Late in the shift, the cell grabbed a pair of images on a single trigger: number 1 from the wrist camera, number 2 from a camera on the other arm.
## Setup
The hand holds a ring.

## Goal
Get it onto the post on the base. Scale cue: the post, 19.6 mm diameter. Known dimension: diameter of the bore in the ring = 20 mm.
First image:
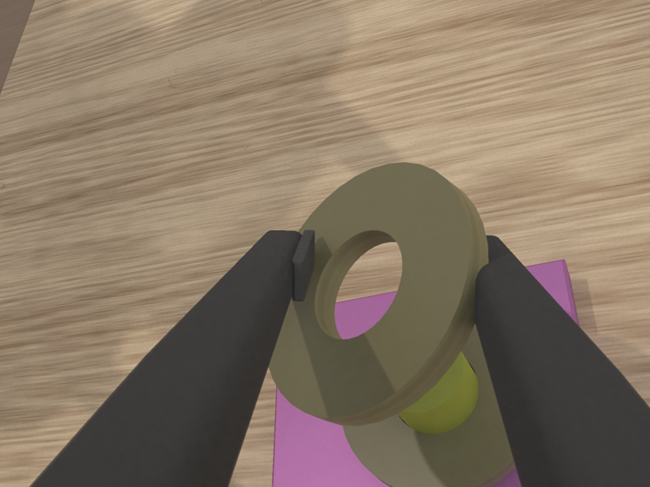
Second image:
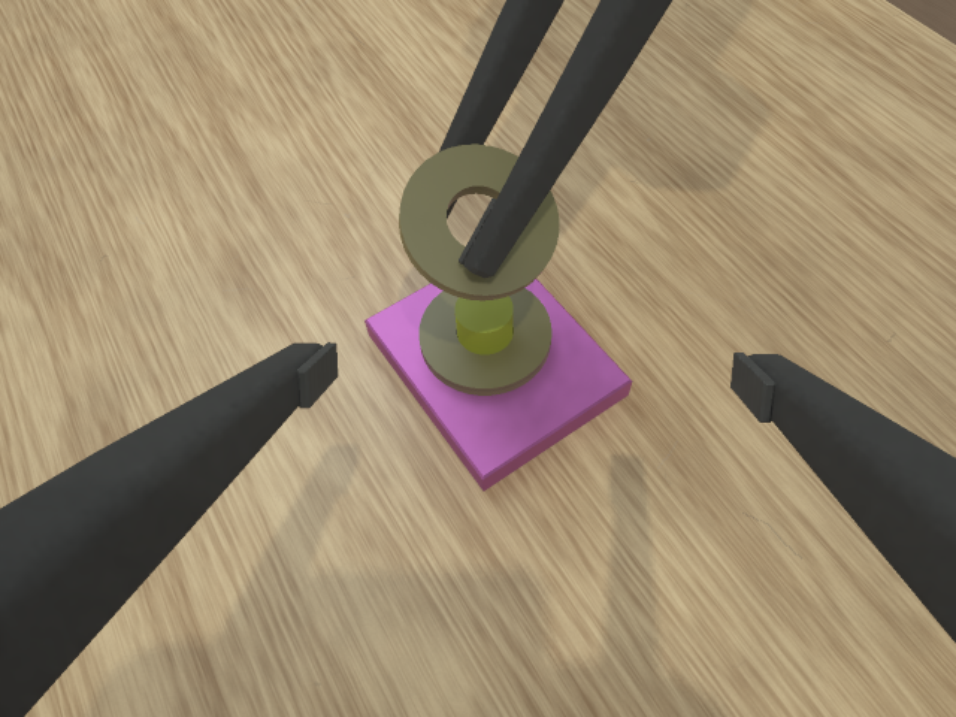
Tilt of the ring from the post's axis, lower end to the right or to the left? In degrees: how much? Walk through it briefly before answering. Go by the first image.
Lower end at (376, 294)
10 mm back along its center line: (337, 272)
If it were straight, that would be at (356, 267)
The difference has a component of 21.2 px to the left
At about 5.77 px/mm, that's 21.2 / 5.77 = 3.7 mm
Its back end leans asin(3.7 / 10) = 22° that way, so its lower end points to the right
Answer: right, 22°
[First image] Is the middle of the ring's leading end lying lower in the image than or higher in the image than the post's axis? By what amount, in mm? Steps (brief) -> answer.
Lower end at (376, 294), post at (418, 368)
Gap along the axis ≈ 36.8 mm
Pushed straight on, it lands at (433, 373)
Its miss has a component of 7.0 px toward the bottom of the picture
Scale that way ≈ 4.39 px/mm
Offset = 7.0 / 4.39 = 1.6 mm
Answer: lower, 1.6 mm
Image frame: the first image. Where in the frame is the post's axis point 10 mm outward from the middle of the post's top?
(404, 350)
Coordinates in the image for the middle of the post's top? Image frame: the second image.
(483, 308)
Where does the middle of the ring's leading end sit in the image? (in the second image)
(478, 225)
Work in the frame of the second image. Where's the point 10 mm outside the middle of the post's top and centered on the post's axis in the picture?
(483, 290)
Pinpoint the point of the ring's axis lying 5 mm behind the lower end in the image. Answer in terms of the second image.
(480, 218)
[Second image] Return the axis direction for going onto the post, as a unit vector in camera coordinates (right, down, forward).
[0.04, 0.52, 0.85]
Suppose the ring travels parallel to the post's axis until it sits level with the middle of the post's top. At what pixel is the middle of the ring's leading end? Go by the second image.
(482, 299)
